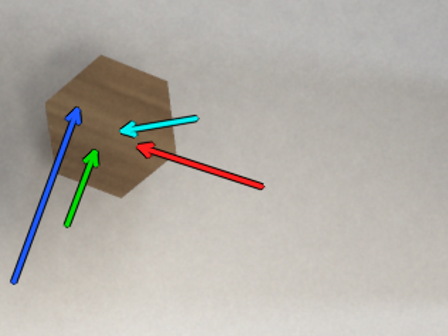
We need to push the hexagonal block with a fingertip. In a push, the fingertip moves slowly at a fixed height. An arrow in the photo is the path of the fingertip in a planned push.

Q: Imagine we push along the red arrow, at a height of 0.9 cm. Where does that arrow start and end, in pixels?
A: From (261, 186) to (139, 146)

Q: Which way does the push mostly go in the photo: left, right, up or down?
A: left

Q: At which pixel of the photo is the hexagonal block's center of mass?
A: (105, 132)

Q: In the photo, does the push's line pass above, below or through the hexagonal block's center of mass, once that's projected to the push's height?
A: Through it

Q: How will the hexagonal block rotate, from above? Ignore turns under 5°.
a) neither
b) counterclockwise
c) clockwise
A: a
